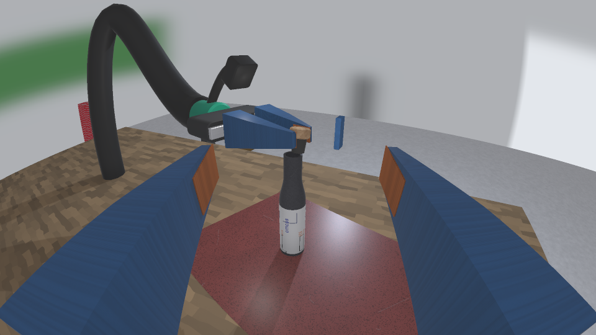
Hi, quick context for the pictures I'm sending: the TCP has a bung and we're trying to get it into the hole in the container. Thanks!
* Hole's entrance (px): (292, 154)
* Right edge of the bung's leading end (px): (304, 152)
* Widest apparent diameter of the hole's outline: 15 px
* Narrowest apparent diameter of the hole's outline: 6 px
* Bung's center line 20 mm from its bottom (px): (300, 132)
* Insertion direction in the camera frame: [-0.03, 0.91, 0.41]
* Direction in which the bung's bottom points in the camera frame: [-0.11, 0.95, 0.30]
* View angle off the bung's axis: 76°
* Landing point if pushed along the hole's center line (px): (297, 155)
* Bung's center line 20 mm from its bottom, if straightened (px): (298, 133)
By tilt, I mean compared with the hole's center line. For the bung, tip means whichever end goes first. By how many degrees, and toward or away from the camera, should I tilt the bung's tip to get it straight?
7 degrees, away from the camera.
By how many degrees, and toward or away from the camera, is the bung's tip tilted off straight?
7 degrees, toward the camera.
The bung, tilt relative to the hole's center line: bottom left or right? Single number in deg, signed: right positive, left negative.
-5
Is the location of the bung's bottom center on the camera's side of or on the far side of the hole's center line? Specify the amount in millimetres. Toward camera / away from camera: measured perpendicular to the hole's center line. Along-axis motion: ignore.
Hard to tell from this view: somewhere between 8 mm to the camera's side and 4 mm to the far side. I'd look again from closer, or from another side.
